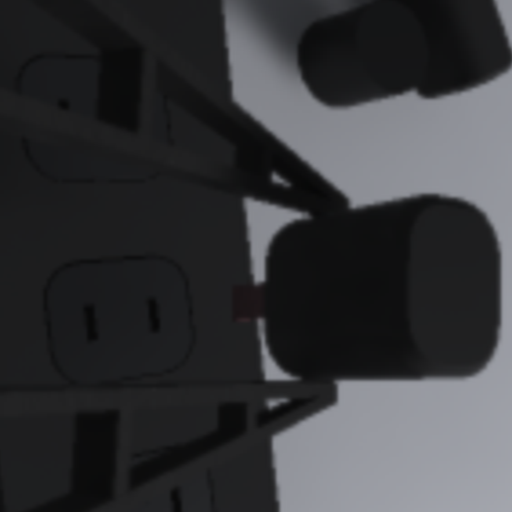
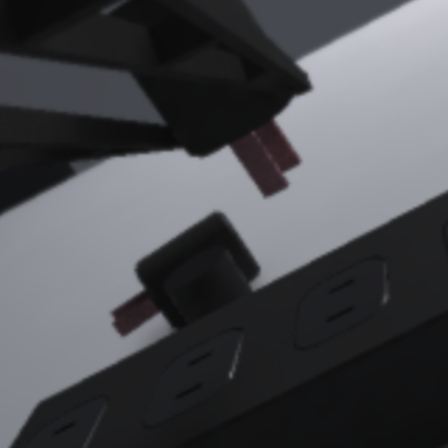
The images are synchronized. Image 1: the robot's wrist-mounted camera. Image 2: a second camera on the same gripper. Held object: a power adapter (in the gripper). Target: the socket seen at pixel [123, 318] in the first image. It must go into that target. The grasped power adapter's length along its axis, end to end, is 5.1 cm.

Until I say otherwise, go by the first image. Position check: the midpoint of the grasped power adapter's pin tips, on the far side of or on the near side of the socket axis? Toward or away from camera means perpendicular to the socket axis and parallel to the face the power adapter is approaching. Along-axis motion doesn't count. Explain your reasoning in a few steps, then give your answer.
The first image: tip at (265, 306), socket at (123, 318)
The second image: tip at (284, 180), socket at (340, 300)
Let g be the gap along the axis, d the offset away from the first image's camera, and s the offset downward in the first image
s ≈ -1.5 mm
In the first image it looks 24.6 mm out along the axis: 0.44 g + 0.9 d + 0.01 s = 24.6
In the second image it looks 29.7 mm out along the axis: 0.92 g + 0.37 d - 0.14 s = 29.7
Solving: g = 26.2 mm, d = 14.5 mm
Answer: Far side

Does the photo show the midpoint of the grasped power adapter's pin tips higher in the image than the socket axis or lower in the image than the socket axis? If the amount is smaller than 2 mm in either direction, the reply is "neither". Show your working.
Tip at (265, 306), socket at (123, 318)
Gap along the axis ≈ 26.3 mm
Pushed straight in, it lands at (191, 309)
Its miss has a component of 7.7 px toward the top of the picture
Scale that way ≈ 5.12 px/mm
Offset = 7.7 / 5.12 = 1.5 mm
Answer: neither

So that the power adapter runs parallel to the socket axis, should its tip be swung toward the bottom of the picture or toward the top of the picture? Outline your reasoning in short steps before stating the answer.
Tip at (265, 306)
50 mm back along its center line: (450, 286)
If it were straight, that would be at (452, 300)
The difference has a component of 13.7 px toward the top of the picture
At about 6.63 px/mm, that's 13.7 / 6.63 = 2.1 mm
Its rear end leans asin(2.1 / 50) = 2° that way, so its tip points toward the bottom of the picture
Answer: Up

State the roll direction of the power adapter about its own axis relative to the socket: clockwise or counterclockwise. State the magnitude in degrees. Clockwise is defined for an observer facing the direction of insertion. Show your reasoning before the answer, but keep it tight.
Across its tip, its midline runs from (264, 323) to (265, 289)
Matched to the socket, that would run from (267, 323) to (262, 289)
So it's rolled about 10° clockwise
Answer: Clockwise, 10°
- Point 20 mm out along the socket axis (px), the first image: (176, 317)
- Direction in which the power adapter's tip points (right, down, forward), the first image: [-0.73, 0.05, 0.68]
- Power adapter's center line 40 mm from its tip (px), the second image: (184, 31)
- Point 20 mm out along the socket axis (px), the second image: (294, 226)
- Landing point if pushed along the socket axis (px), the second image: (341, 271)

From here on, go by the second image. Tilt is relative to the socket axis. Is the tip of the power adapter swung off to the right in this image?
Yes.

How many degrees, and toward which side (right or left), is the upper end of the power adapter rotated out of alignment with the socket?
2° to the left
